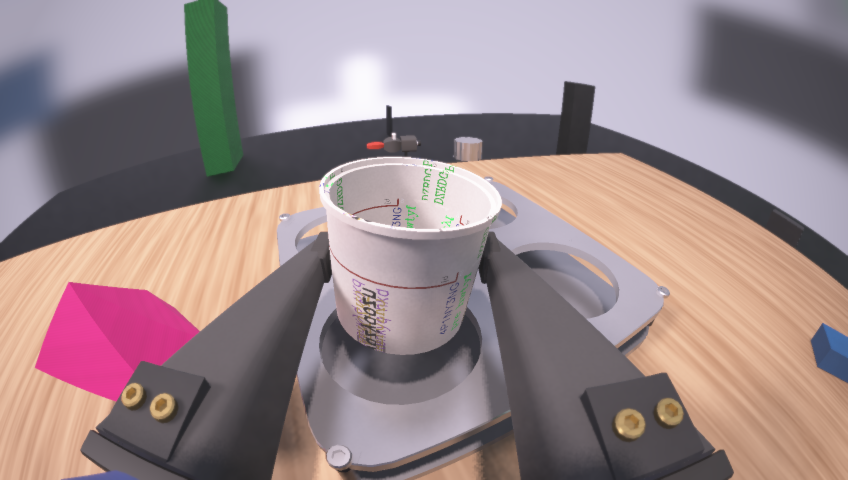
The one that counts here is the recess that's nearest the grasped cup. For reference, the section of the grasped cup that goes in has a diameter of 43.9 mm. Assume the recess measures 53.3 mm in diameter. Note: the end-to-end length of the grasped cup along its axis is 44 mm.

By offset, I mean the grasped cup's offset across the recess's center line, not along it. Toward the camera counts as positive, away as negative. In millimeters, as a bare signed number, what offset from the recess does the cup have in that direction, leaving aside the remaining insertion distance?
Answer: -11
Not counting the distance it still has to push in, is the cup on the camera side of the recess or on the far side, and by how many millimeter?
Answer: On the far side, 11 mm.
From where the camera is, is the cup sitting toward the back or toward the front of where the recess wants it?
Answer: back
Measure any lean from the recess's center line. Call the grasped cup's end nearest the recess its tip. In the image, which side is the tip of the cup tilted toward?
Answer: Left
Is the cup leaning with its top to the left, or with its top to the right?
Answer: Top to the right
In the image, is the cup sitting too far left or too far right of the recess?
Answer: Right
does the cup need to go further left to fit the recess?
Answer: yes
